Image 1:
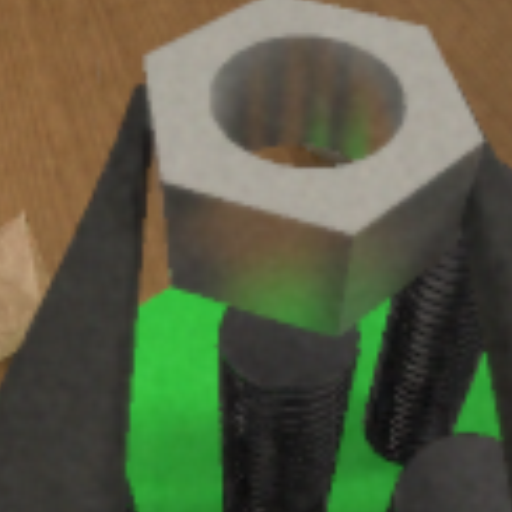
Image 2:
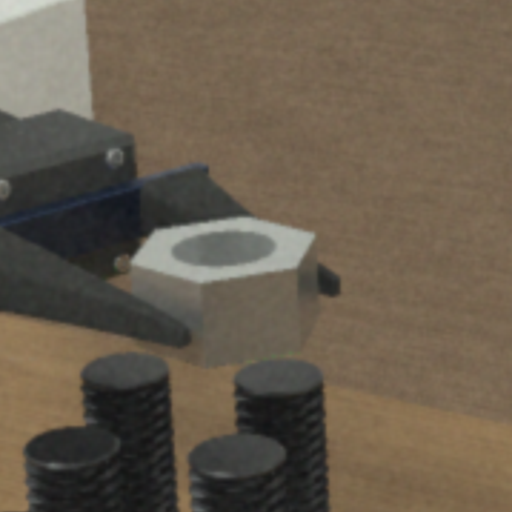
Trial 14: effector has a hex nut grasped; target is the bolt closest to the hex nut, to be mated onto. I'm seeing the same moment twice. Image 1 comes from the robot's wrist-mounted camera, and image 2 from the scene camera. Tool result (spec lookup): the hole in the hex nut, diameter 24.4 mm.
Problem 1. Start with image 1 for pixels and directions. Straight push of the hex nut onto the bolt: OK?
Yes. It's lined up and straight, so push it straight on.
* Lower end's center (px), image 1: [299, 206]
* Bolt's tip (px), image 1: [289, 330]
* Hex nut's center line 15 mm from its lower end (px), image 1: [305, 128]
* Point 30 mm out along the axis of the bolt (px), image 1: [299, 208]
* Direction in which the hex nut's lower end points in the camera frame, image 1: [0.00, 0.76, 0.65]
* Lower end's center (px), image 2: [229, 331]
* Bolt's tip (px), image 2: [236, 453]
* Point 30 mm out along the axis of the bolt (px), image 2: [229, 333]
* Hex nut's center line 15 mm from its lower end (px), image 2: [225, 270]
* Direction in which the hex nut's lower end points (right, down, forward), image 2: [0.06, 0.96, 0.27]
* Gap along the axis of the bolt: 30.5 mm
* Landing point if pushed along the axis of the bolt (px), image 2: [236, 453]
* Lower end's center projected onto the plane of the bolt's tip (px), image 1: [289, 329]
